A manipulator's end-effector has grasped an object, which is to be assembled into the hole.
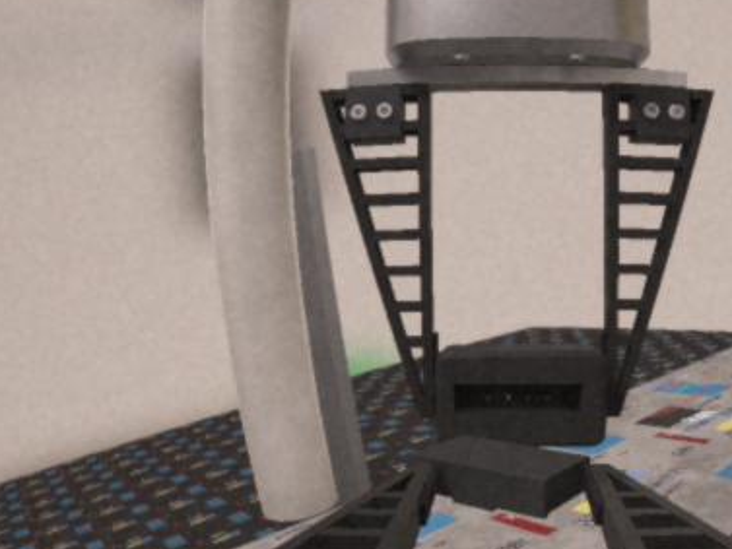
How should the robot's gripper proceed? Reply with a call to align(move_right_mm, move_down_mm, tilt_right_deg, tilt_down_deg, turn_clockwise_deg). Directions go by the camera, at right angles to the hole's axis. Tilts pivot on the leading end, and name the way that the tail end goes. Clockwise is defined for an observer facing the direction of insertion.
align(-0.7, -11.1, 35, -1, 0)
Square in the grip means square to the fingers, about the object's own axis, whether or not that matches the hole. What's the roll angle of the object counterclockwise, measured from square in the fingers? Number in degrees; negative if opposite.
0
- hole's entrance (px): [518, 398]
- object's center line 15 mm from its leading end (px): [491, 475]
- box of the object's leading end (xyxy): [464, 434, 590, 488]
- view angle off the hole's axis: 10°
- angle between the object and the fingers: 34°
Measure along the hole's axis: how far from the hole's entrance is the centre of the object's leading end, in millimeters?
Hard to tell when looking along the axis: probably 12 to 33 mm. A look from the side would help.
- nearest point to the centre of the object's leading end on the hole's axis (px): [521, 418]
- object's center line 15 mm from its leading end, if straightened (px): [526, 476]
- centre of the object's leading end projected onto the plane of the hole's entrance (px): [520, 434]
